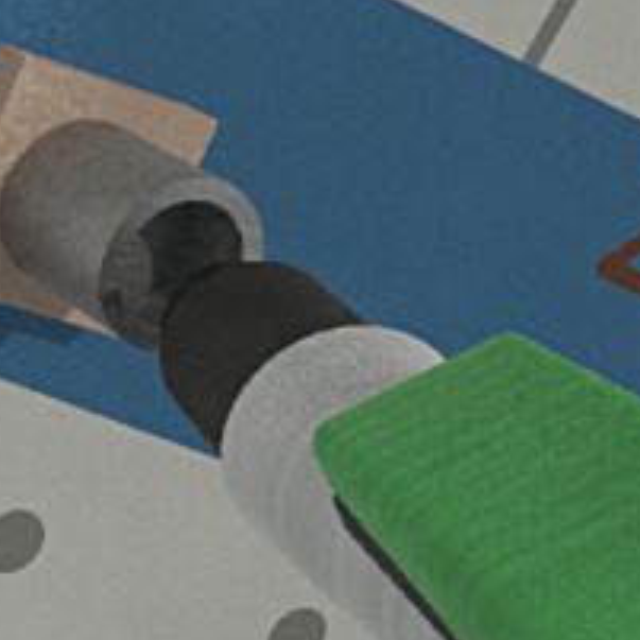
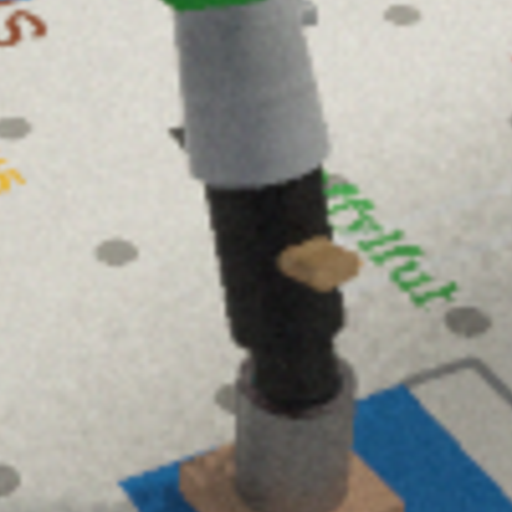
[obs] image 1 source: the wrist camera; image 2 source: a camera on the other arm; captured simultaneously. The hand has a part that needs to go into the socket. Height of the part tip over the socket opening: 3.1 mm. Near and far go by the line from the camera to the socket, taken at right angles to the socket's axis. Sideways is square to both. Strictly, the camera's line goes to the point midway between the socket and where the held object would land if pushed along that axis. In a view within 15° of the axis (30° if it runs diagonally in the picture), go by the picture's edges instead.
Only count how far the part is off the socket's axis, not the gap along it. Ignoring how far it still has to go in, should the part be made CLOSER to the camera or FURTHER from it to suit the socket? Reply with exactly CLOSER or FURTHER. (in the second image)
FURTHER
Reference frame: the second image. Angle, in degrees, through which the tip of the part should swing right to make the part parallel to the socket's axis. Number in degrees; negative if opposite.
-11
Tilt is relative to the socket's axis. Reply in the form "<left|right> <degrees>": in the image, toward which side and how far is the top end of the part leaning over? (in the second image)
left 11
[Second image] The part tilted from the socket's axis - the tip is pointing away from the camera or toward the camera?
toward
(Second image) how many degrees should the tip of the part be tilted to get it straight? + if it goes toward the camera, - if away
-13°
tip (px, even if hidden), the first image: [223, 320]
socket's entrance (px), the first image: [181, 266]
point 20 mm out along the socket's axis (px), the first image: [345, 366]
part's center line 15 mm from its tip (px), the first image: [287, 385]
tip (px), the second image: [296, 380]
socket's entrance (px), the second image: [296, 379]
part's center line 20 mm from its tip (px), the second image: [268, 213]
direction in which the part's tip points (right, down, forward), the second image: [0.21, 0.90, 0.37]
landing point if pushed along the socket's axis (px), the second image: [295, 402]
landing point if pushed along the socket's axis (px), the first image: [200, 305]
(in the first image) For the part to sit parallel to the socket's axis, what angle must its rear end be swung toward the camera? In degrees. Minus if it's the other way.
-16
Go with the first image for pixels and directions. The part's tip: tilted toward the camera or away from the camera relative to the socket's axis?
away
